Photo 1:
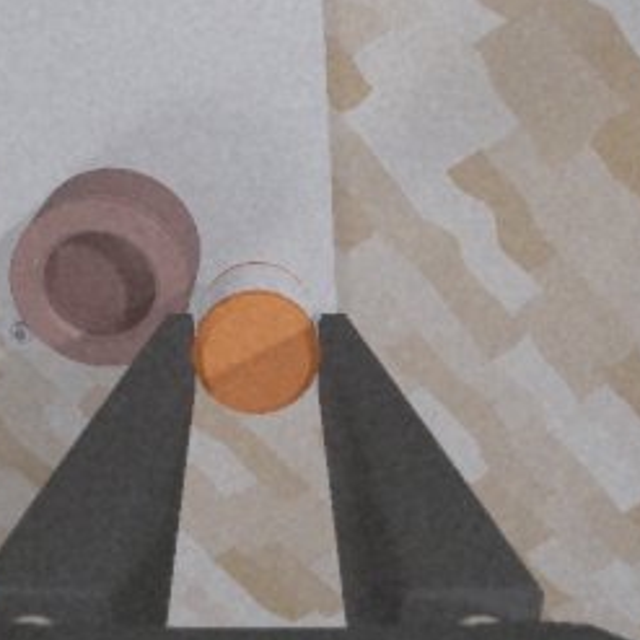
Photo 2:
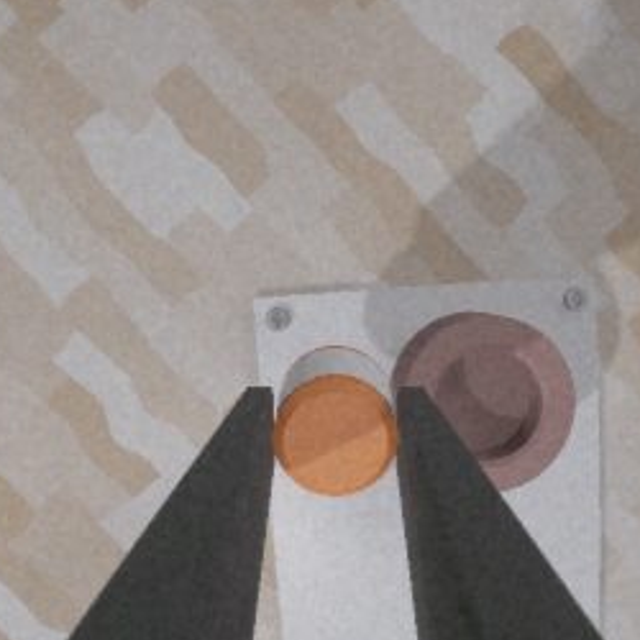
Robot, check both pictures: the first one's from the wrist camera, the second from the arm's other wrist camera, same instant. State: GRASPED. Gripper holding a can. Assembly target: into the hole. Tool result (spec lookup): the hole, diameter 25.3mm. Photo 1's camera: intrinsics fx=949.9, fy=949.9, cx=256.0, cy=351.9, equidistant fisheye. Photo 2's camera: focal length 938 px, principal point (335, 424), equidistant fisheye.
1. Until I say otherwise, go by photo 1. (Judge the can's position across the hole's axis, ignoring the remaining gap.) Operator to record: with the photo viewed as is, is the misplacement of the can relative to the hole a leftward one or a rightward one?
Rightward

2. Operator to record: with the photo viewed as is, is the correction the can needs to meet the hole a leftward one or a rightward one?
Leftward

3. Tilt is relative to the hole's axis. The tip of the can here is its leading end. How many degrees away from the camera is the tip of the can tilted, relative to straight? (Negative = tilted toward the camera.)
11°

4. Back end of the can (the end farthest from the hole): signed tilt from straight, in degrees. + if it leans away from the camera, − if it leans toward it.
-11°

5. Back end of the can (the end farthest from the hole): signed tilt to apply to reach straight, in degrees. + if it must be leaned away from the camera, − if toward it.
11°
